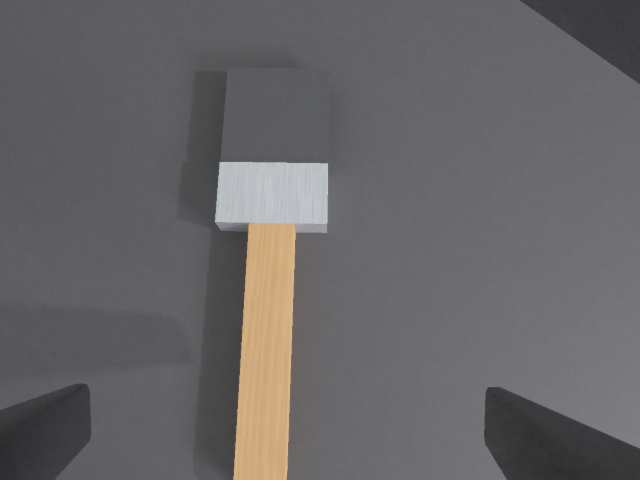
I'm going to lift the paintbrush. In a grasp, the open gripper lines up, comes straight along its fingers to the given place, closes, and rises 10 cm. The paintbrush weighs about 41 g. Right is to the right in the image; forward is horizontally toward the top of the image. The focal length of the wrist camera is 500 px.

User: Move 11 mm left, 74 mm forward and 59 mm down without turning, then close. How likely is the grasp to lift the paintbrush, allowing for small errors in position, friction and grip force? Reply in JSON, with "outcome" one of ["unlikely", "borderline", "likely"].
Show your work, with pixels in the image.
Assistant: Open fingertips: (149, 211) and (397, 212)
Their height above the table: 8 mm
Way in: clear.
The fingers overlap it by 7 mm from their tips.
Width at the pads: 44 mm
Once gripped, the pads press on it head-on.
Weight: about 41 g
Center of mass: (272, 224)
The pads can hold that.
Answer: {"outcome": "likely"}
